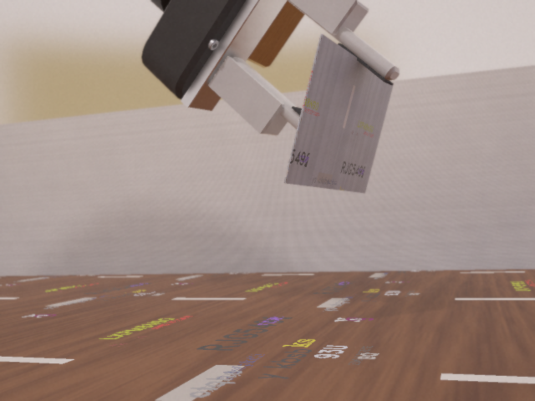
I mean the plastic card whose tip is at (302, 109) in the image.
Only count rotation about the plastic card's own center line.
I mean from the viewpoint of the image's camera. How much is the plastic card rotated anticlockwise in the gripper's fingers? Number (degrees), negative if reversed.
27
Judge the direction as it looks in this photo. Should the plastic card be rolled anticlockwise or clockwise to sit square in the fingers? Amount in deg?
Clockwise, 27°
